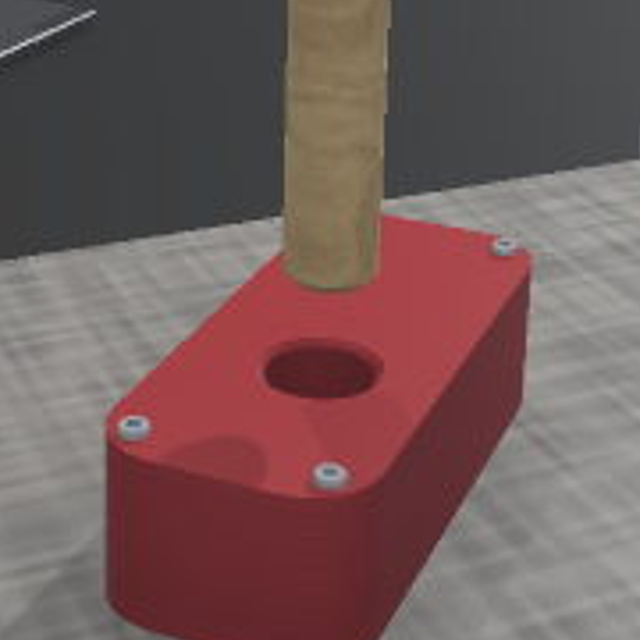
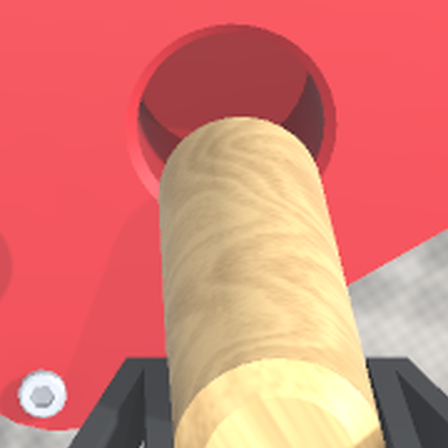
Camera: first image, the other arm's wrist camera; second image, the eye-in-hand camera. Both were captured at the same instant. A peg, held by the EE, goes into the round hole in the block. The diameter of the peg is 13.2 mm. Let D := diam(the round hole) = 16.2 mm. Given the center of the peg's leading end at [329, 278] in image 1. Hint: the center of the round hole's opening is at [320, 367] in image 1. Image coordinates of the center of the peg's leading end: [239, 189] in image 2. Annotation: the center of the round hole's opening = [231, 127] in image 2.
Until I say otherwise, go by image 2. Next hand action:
Move the peg 1 mm nearer to the camera. Then guide it straight in.
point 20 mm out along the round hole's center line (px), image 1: [324, 235]
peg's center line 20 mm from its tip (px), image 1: [334, 142]
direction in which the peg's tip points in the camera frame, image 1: [-0.03, 0.96, 0.28]
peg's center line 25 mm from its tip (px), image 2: [253, 287]
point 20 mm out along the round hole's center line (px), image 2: [241, 194]
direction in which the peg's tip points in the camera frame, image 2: [0.00, -0.34, 0.94]
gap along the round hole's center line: 14 mm
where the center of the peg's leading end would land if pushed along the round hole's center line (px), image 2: [232, 142]
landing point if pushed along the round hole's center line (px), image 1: [326, 371]
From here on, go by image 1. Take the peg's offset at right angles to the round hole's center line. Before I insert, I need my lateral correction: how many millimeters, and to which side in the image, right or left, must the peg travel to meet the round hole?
1 mm, left
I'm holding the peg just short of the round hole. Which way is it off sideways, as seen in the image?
Right.
